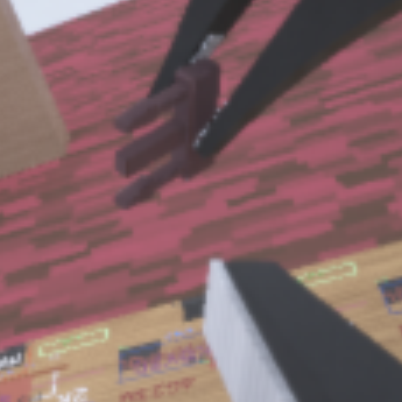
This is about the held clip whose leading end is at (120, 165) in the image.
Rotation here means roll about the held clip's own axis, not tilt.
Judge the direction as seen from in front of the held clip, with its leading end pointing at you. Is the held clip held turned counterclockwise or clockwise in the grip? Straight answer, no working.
counterclockwise

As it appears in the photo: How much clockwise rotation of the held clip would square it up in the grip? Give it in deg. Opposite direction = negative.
+20.6
